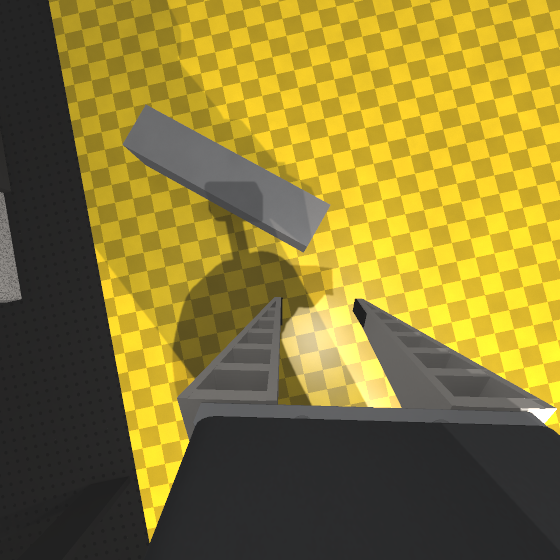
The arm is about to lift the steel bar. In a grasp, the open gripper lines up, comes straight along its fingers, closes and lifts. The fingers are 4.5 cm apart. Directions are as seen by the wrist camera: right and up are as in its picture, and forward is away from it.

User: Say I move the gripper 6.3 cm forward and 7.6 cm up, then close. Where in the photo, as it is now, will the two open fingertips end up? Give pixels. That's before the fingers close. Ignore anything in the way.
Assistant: (281, 216) and (328, 217)

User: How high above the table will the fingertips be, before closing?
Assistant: 2.4 cm

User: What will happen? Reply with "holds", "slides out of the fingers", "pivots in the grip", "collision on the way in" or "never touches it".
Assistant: collision on the way in

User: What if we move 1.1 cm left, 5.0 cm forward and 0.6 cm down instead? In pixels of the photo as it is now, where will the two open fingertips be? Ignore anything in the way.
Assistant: (269, 303) and (319, 304)

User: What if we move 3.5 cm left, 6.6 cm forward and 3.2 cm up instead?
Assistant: (245, 262) and (291, 263)
